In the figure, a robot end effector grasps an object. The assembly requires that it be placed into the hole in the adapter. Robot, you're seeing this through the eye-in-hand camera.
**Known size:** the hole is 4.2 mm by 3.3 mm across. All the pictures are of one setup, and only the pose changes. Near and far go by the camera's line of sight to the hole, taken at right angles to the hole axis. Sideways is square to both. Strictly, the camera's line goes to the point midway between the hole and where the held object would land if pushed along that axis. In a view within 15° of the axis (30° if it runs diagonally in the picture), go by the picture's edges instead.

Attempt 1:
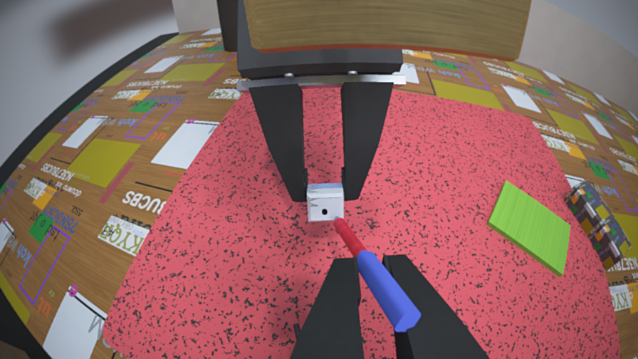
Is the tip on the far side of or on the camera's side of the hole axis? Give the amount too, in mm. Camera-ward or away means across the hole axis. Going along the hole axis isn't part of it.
2.8 mm to the far side
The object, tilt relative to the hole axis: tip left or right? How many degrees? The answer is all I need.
14° left
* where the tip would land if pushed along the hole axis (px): (336, 215)
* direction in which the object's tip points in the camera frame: [-0.20, -0.25, 0.95]
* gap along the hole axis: 3.9 mm

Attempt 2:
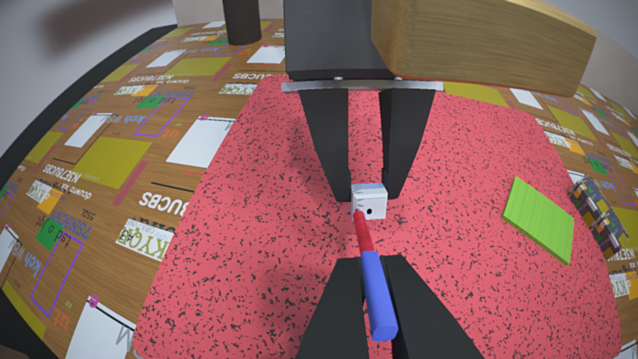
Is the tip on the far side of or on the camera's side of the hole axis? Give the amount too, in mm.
7.4 mm to the camera's side
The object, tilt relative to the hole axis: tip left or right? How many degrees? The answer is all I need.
1° right
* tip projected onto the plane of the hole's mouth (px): (355, 204)
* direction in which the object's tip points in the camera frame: [0.04, -0.35, 0.94]
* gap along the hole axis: 6.8 mm

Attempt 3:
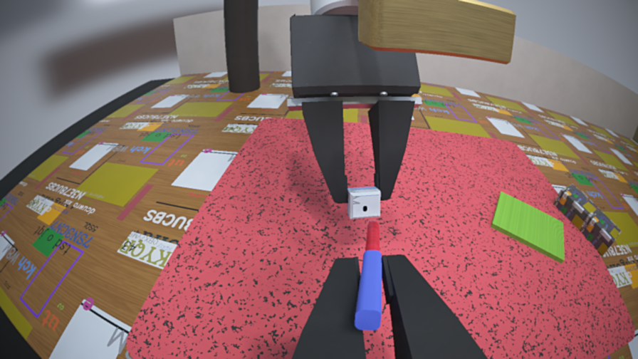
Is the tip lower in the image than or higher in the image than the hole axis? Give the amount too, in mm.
0.8 mm lower
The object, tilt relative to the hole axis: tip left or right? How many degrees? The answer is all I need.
15° right
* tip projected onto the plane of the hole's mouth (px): (364, 209)
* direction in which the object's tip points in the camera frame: [0.23, -0.18, 0.96]
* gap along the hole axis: 24.8 mm
